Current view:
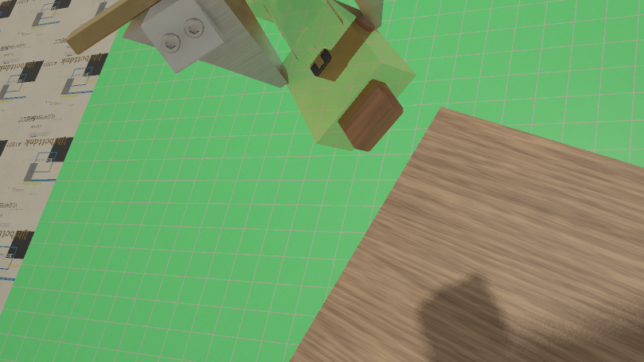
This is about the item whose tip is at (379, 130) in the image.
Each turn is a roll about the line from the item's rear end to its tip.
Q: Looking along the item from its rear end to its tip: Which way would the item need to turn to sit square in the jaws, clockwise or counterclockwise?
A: counterclockwise
